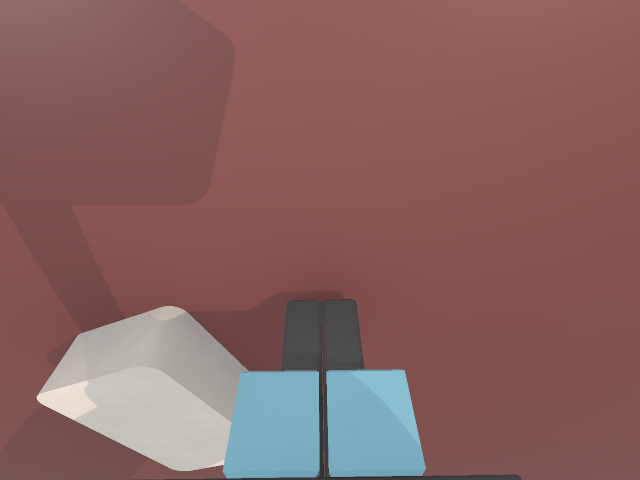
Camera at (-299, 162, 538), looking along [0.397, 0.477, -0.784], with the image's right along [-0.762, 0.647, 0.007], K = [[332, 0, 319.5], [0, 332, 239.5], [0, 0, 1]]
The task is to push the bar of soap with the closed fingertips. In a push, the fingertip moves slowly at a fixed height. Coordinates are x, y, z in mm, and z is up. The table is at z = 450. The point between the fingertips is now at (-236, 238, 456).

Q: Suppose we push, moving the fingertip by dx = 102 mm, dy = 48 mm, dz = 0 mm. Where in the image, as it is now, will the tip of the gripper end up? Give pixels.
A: (238, 429)

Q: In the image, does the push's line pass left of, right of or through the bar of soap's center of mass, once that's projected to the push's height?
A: Right of it

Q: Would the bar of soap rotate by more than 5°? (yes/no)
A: yes
